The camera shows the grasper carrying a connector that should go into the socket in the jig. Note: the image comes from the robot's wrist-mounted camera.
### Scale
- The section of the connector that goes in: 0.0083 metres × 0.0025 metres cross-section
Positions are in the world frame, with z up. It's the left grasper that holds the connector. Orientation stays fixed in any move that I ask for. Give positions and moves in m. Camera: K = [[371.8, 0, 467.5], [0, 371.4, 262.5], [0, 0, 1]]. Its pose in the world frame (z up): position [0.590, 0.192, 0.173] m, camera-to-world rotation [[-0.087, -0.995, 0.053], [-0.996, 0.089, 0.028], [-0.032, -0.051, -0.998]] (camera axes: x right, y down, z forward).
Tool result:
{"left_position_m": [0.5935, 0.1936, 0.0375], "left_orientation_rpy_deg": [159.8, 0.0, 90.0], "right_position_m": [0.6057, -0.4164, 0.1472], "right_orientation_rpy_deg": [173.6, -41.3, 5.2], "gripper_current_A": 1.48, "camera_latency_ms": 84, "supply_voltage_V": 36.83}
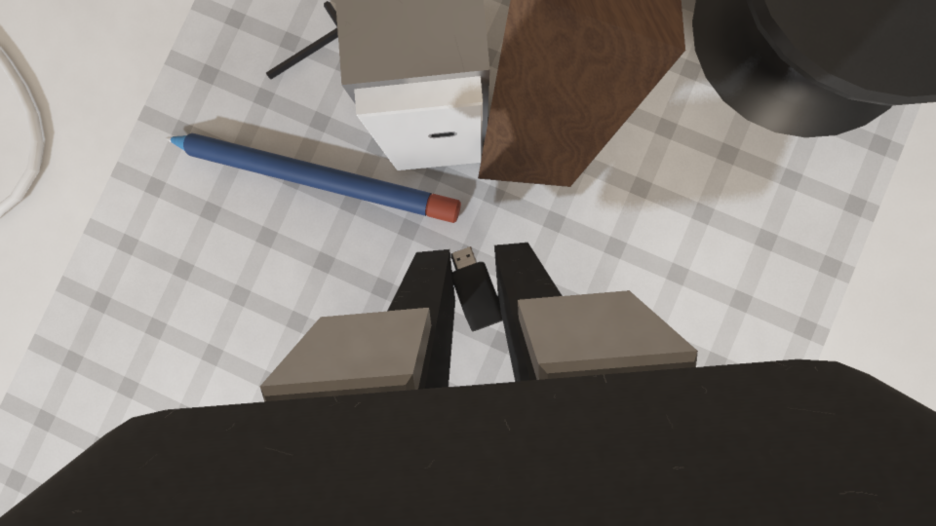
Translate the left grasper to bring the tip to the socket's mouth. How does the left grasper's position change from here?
[0.0429, 0.0029, 0.0000]
